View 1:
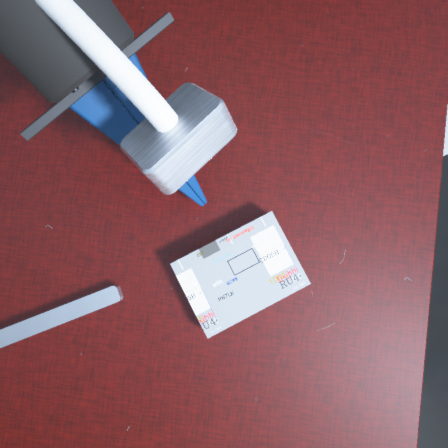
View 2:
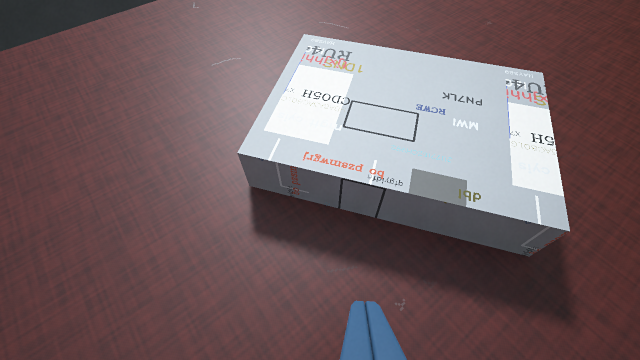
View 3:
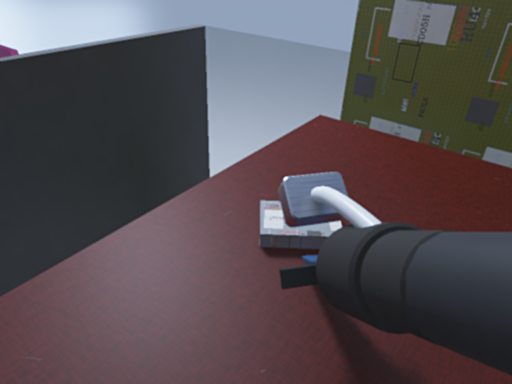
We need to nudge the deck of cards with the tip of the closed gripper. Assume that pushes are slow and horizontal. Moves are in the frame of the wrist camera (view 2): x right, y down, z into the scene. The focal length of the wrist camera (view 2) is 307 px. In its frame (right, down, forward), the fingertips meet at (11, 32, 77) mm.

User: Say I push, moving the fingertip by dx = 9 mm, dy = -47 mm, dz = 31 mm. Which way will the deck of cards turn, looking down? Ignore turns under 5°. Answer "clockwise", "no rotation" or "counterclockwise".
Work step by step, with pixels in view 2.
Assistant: The push goes from (364, 307) to (377, 136).
In view 2, it goes mostly up.
The center of mass is at (399, 128). Projected to the push's height, it's at (402, 118).
The push's line passes left of the center of mass.
Pushing up, left of the center of mass, turns it clockwise.
Answer: clockwise
